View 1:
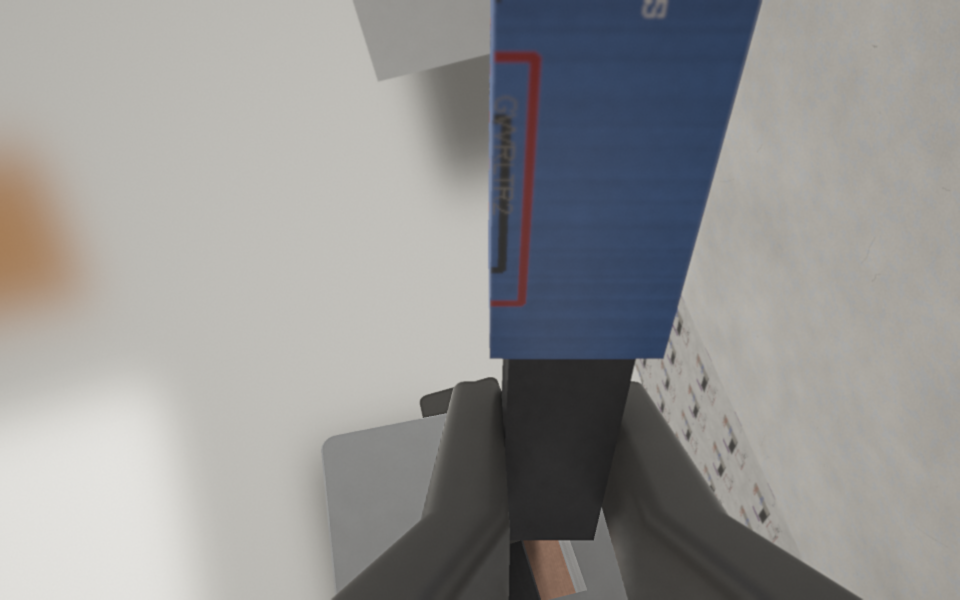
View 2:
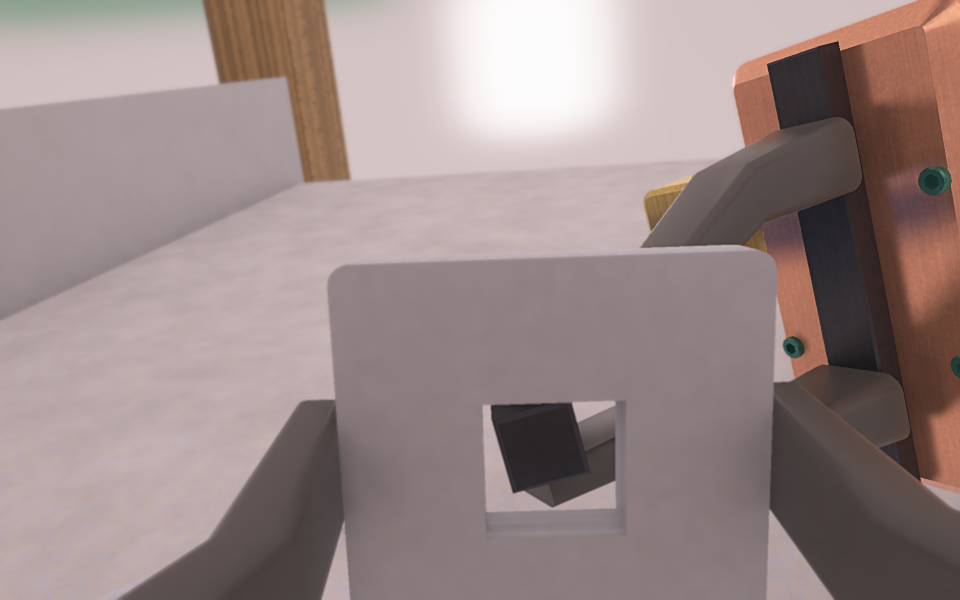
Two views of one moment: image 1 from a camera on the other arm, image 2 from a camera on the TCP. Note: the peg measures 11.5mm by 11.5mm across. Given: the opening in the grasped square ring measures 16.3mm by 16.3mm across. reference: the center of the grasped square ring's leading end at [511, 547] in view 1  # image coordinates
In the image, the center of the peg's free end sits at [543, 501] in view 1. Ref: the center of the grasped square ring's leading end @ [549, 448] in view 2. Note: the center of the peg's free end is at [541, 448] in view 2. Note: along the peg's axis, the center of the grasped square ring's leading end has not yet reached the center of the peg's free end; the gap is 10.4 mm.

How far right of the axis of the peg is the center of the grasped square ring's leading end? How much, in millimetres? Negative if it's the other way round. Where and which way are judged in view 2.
1.0

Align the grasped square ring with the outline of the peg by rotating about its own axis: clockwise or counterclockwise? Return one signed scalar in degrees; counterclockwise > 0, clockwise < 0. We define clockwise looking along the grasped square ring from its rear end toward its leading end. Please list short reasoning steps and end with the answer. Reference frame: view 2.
Across its leading end, its midline runs from [352, 454] to [748, 442]
Matched to the peg, that would run from [360, 498] to [744, 397]
So it's rolled about 14° clockwise
Final answer: 14

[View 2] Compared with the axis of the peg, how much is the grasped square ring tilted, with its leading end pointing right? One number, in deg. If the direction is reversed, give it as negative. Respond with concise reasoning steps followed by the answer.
Leading end at [549, 448]
10 mm back along its center line: [557, 482]
If it were straight, that would be at [558, 482]
The difference has a component of 1.1 px left
At about 9.07 px/mm, that's 1.1 / 9.07 = 0.1 mm
Its rear end leans asin(0.1 / 10) = 1° that way, so its leading end points right
Final answer: 1

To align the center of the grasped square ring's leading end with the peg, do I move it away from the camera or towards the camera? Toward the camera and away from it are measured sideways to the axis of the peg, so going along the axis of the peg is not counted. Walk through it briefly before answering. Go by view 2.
View 2: leading end at [549, 448], peg at [541, 448]
View 1: leading end at [511, 547], peg at [543, 501]
Let g be the gap along the axis, d the offset away from view 2's camera, and s the offset to the right in view 2
s ≈ 1.0 mm
In view 2 it looks 0.2 mm out along the axis: 0.37 g + 0.93 d - 0.01 s = 0.2
In view 1 it looks 6.7 mm out along the axis: 0.5 g - 0.17 d + 0.85 s = 6.7
Solving: g = 10.4 mm, d = -3.9 mm
Final answer: away
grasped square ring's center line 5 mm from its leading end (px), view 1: [510, 563]
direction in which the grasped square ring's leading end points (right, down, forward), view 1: [0.00, -0.71, -0.71]
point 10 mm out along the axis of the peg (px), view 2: [548, 478]
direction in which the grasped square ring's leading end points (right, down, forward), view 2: [0.01, -0.17, 0.99]
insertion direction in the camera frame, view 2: [0.00, -0.17, 0.99]
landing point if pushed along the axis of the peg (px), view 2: [542, 420]
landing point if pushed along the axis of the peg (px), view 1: [514, 509]
